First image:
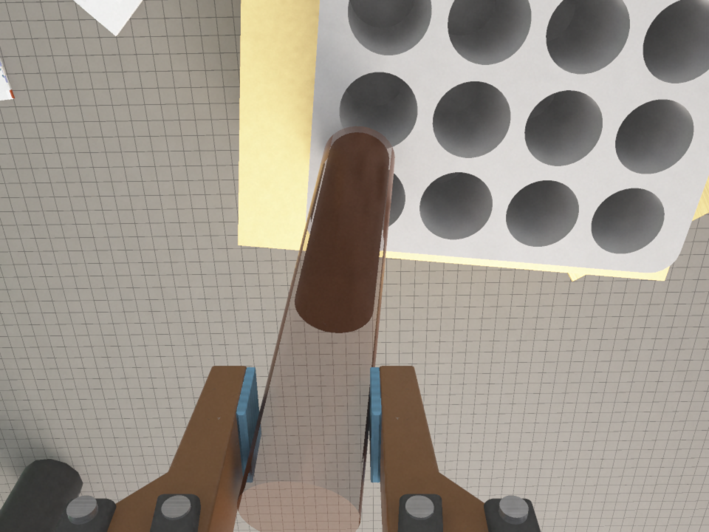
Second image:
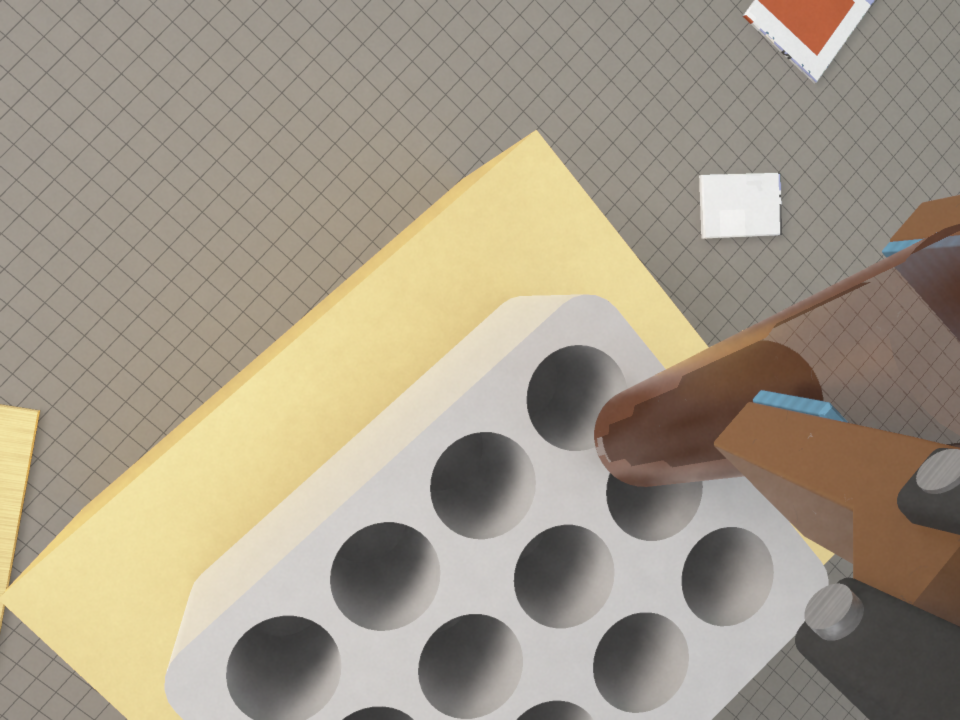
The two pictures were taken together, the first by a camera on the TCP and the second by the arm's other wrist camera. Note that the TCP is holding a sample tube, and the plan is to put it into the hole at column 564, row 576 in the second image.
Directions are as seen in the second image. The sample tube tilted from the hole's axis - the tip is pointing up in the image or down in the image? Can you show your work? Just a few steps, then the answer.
Tip at (641, 437)
50 mm back along its center line: (717, 414)
If it were straight, that would be at (745, 475)
The difference has a component of 60.8 px up in the image
At about 5.21 px/mm, that's 60.8 / 5.21 = 11.7 mm
Its back end leans asin(11.7 / 50) = 14° that way, so its tip points down in the image
Answer: down

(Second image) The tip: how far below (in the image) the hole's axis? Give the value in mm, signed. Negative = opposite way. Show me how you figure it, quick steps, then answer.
Tip at (641, 437), hole at (564, 576)
Gap along the axis ≈ 4.3 mm
Pushed straight in, it lands at (634, 434)
Its miss has a component of 138.4 px up in the image
Scale that way ≈ 3.96 px/mm
Offset = 138.4 / 3.96 = 34.9 mm
Answer: -34.9

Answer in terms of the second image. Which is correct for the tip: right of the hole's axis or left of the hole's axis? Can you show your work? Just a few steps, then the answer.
Tip at (641, 437), hole at (564, 576)
Gap along the axis ≈ 4.3 mm
Pushed straight in, it lands at (634, 434)
Its miss has a component of 68.5 px right
Scale that way ≈ 3.8 px/mm
Offset = 68.5 / 3.8 = 18.0 mm
Answer: right

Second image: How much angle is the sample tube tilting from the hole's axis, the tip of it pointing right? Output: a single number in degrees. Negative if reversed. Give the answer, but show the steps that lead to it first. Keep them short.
Tip at (641, 437)
50 mm back along its center line: (717, 414)
If it were straight, that would be at (745, 475)
The difference has a component of 24.8 px left
At about 4.8 px/mm, that's 24.8 / 4.8 = 5.2 mm
Its back end leans asin(5.2 / 50) = 6° that way, so its tip points right
Answer: 6
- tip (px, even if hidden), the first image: (359, 156)
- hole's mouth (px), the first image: (471, 120)
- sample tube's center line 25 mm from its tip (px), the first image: (351, 200)
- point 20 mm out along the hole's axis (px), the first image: (481, 138)
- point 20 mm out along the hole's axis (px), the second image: (592, 603)
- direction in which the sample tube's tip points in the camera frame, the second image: [-0.11, 0.17, 0.98]
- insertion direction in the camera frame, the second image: [-0.22, -0.06, 0.97]
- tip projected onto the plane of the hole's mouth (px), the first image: (359, 152)
